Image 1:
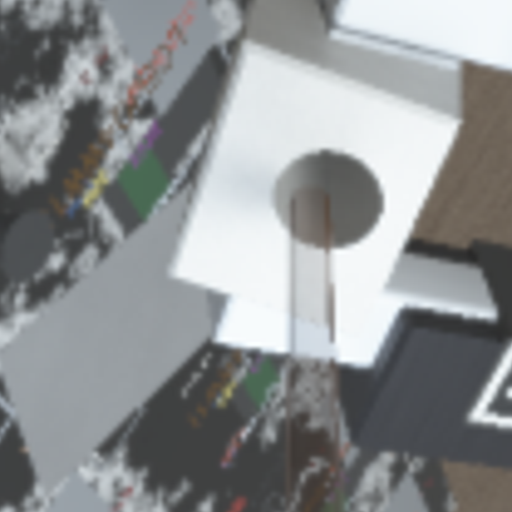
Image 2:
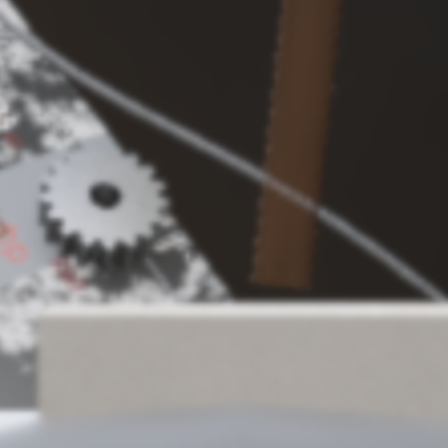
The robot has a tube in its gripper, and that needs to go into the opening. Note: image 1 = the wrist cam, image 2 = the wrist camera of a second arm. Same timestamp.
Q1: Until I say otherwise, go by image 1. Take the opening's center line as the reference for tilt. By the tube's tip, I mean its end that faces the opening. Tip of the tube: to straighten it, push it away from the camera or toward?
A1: Toward
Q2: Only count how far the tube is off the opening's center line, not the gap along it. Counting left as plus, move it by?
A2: -2 mm
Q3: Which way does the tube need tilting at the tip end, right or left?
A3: Right
